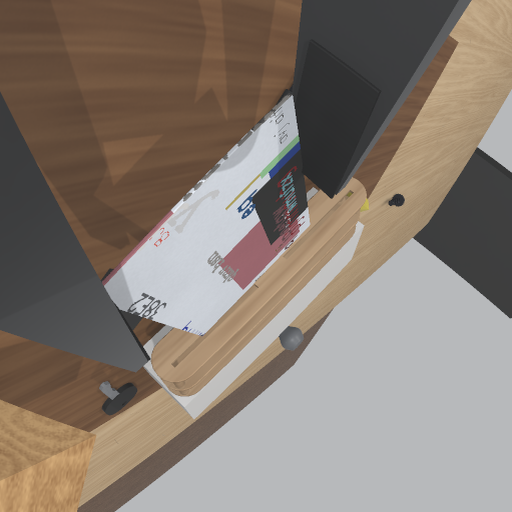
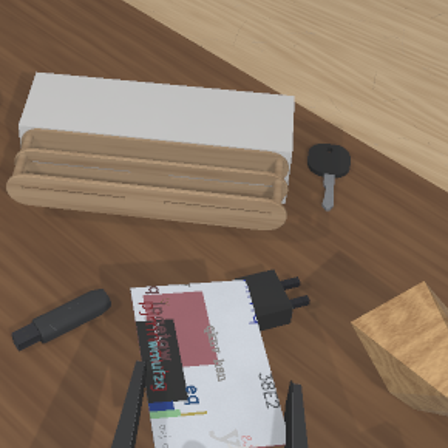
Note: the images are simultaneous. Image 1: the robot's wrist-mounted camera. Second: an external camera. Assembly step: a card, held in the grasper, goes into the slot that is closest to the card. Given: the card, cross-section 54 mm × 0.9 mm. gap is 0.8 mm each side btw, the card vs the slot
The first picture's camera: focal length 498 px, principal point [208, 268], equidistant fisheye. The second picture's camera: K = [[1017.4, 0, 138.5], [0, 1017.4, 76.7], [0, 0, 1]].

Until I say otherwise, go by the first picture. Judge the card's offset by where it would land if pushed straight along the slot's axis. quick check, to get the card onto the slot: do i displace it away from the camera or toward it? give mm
away from the camera, 7 mm
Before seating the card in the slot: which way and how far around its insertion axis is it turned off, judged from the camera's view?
clockwise 2°
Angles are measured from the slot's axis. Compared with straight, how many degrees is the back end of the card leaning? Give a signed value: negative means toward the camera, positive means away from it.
-12°
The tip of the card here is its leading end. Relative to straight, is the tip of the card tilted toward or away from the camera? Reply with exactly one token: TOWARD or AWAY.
AWAY
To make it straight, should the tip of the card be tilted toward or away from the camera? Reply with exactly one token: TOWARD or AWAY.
TOWARD
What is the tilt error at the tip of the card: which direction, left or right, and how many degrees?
Right, 10°
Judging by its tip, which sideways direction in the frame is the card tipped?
Right
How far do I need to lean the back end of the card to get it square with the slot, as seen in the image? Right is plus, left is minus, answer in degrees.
10°
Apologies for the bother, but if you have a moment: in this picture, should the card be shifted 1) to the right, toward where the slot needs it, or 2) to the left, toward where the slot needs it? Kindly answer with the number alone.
2
